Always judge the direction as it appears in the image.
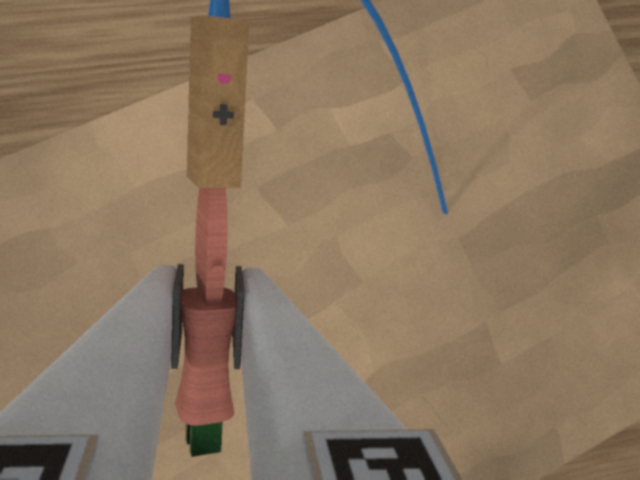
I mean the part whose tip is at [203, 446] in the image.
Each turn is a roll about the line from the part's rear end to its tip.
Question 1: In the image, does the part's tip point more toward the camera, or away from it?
Away
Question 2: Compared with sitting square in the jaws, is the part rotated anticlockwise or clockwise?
Anticlockwise
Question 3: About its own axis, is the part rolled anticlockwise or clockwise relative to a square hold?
Anticlockwise
